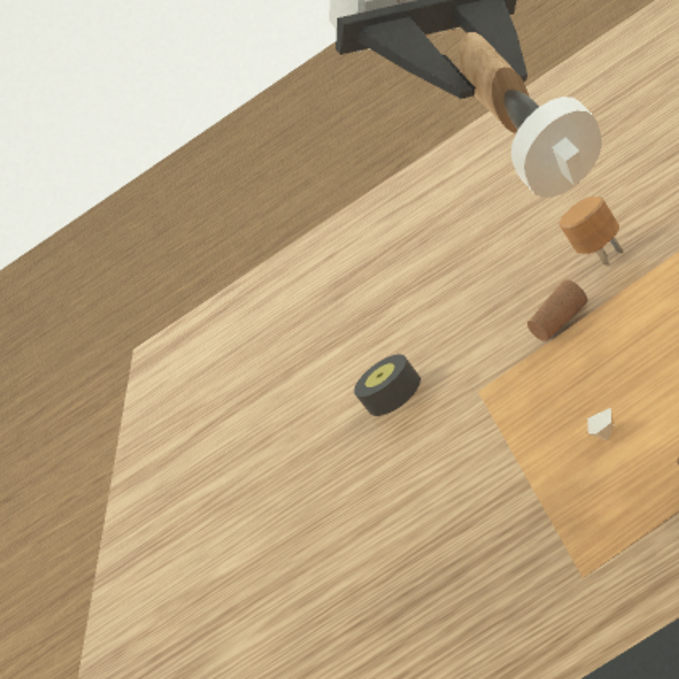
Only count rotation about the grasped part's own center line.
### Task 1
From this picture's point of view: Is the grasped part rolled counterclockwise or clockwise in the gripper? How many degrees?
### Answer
27.1 degrees counterclockwise
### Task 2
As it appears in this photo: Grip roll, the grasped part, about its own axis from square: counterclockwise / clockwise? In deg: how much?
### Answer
27.1 degrees counterclockwise
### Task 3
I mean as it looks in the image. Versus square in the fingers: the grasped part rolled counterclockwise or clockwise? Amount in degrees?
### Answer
27.1 degrees counterclockwise
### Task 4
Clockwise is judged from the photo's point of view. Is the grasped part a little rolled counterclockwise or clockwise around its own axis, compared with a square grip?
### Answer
Counterclockwise
